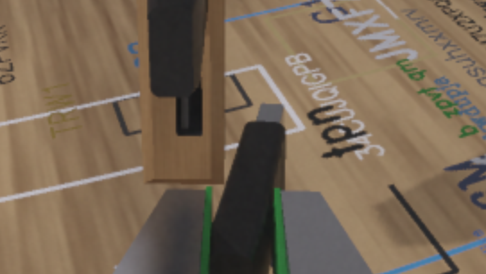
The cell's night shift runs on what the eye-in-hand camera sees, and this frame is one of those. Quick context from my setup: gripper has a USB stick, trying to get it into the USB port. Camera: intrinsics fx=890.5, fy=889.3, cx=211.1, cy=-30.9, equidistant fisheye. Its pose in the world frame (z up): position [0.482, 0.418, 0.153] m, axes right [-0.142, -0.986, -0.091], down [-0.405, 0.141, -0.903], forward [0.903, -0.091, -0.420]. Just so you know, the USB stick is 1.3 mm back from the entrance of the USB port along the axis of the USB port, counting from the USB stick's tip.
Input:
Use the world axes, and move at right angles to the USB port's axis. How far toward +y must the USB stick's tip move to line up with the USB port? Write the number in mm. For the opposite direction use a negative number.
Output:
14.9
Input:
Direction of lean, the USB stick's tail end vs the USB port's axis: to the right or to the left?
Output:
left
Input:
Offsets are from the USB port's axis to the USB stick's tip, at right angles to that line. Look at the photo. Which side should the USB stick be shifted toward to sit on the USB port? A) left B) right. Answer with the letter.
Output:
A
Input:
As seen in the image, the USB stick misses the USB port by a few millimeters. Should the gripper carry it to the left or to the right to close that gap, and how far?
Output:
To the left, 15.7 mm
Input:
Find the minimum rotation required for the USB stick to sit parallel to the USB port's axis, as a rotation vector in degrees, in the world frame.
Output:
[1, 0, 8]
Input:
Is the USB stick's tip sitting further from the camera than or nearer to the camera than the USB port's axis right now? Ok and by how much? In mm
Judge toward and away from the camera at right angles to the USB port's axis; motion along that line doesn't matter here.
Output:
further, 4.5 mm
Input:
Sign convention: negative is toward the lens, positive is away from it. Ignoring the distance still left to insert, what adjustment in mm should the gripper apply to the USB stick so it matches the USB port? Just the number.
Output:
-4.5
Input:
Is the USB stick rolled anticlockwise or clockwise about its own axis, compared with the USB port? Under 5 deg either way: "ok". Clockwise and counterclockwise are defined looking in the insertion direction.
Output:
ok
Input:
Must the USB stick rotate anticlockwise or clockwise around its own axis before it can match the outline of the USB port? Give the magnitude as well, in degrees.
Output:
0 deg
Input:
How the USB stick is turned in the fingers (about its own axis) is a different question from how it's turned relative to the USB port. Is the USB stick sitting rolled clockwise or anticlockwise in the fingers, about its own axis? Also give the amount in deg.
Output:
anticlockwise, 1 deg
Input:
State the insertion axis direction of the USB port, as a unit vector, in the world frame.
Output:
[0.97, -0.15, -0.18]
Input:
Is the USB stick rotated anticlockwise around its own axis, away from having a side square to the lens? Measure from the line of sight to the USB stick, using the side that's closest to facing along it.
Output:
yes
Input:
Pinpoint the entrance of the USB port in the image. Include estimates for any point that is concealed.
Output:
(188, 106)
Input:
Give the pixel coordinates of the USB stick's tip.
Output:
(272, 132)
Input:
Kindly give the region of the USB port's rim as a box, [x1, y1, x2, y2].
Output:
[174, 75, 202, 136]
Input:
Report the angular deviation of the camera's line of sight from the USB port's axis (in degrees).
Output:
24 deg
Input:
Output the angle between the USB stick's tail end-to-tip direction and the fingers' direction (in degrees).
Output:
8 deg
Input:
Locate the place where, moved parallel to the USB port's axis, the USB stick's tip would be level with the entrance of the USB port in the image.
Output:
(271, 129)
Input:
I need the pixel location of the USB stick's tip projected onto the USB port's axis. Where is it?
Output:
(188, 109)
